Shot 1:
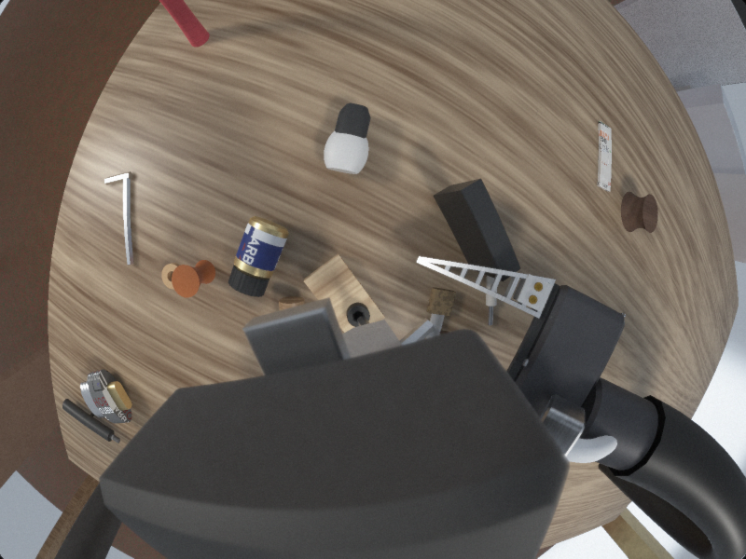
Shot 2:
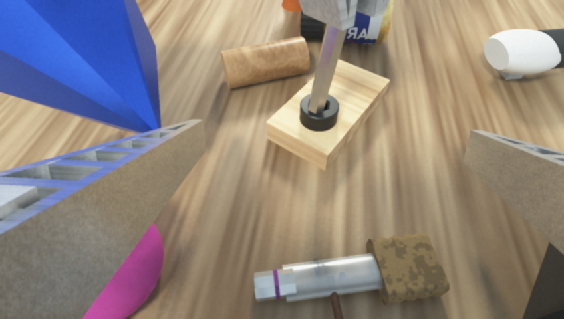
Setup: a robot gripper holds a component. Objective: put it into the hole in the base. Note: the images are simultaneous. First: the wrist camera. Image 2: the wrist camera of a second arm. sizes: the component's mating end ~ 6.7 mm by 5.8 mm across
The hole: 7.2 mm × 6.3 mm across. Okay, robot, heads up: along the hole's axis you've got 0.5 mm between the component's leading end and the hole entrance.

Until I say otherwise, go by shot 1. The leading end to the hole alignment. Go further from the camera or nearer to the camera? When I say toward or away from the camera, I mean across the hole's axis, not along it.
nearer
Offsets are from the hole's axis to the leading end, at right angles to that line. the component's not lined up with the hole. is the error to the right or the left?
to the right
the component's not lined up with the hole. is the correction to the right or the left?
to the left
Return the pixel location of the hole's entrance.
[358, 316]
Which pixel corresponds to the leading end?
[361, 320]
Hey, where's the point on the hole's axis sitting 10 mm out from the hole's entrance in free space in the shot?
[360, 322]
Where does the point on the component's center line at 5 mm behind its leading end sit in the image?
[362, 322]
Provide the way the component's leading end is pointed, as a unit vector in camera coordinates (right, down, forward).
[-0.21, -0.11, 0.97]
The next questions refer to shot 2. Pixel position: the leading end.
[315, 108]
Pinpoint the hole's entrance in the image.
[319, 104]
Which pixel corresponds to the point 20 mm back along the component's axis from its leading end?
[326, 65]
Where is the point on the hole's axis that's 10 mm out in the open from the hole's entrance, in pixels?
[321, 84]
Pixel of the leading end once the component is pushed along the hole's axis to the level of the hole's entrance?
[315, 109]
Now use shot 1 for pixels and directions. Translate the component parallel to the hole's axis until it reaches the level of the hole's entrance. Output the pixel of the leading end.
[361, 320]
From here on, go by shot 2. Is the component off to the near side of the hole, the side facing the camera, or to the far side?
near
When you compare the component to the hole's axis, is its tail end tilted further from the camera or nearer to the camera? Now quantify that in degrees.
1 degree nearer
